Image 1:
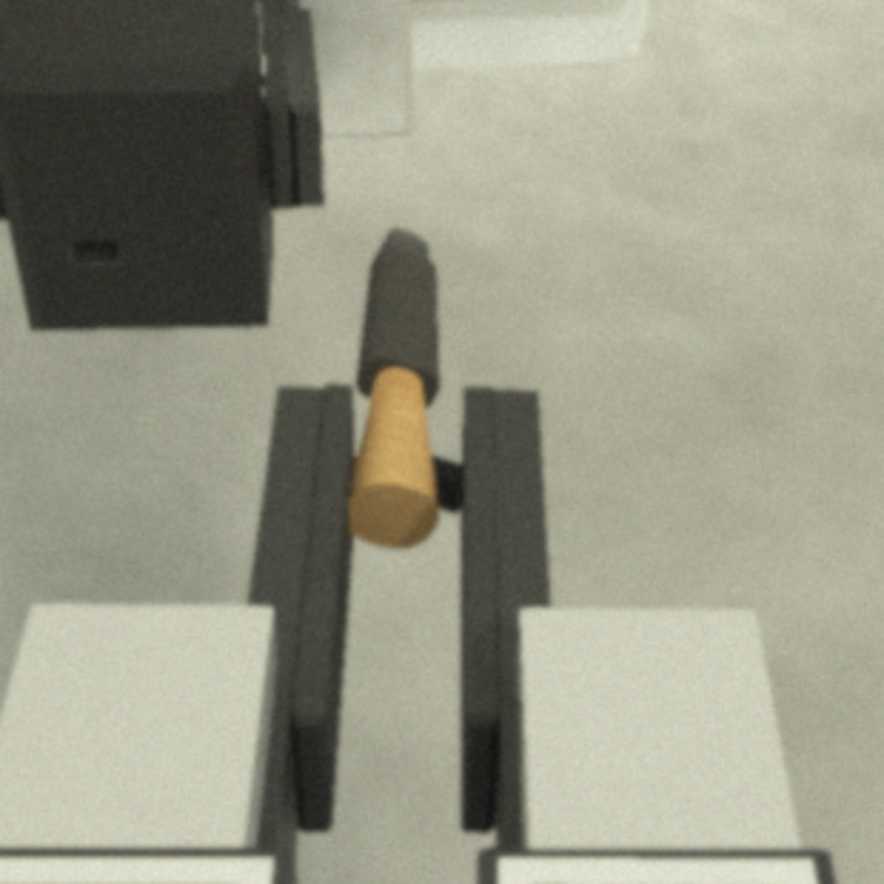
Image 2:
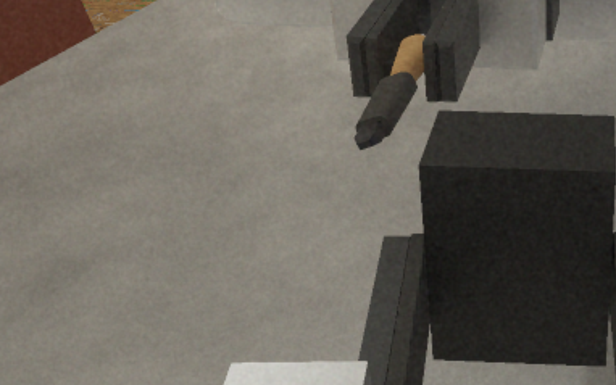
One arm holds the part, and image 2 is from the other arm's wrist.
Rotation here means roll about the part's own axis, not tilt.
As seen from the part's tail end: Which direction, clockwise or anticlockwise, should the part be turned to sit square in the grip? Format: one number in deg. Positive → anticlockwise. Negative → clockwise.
+23.0

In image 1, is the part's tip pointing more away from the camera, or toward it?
away

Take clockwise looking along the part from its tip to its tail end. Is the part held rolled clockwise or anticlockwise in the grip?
anticlockwise

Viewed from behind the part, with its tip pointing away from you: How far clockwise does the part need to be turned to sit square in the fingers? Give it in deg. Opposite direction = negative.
-23.0

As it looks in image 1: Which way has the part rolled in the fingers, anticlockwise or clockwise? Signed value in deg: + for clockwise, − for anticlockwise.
+23.0
